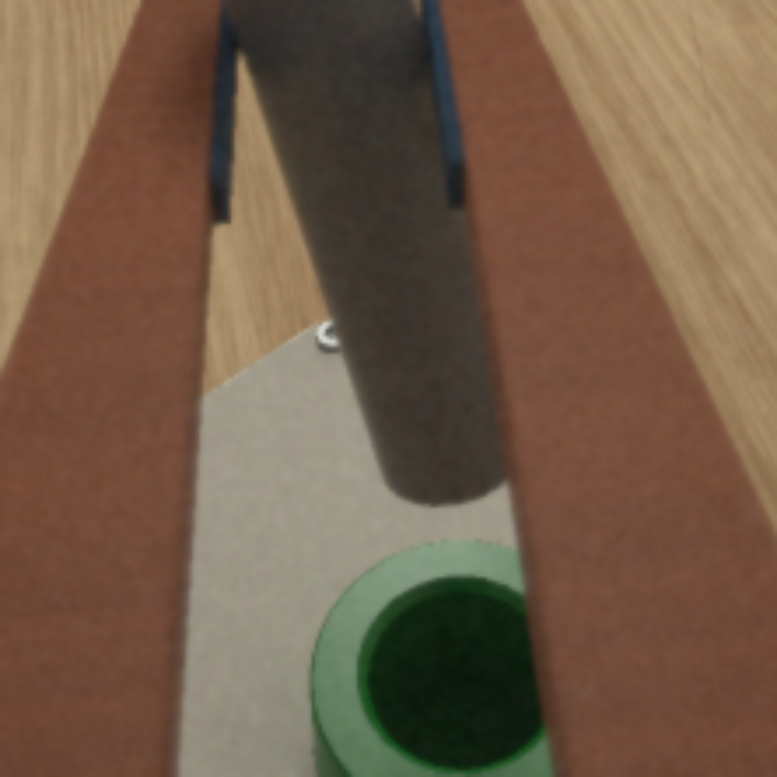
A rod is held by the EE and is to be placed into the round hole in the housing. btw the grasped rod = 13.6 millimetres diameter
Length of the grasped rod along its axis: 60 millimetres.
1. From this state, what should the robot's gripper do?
Tilt the rod's upper end 14° right and 8° to the near side, pivoting on its leading end. Shift the rod 2.7 mm to the near side. Then push it straight in.
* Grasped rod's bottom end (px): (459, 456)
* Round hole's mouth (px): (461, 668)
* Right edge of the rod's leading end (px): (524, 444)
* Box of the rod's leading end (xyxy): [395, 410, 523, 506]
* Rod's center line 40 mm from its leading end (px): (335, 48)

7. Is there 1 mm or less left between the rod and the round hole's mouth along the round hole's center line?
No
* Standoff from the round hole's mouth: 25.8 mm
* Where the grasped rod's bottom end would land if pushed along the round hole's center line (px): (457, 642)
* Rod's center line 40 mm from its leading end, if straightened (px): (463, 76)
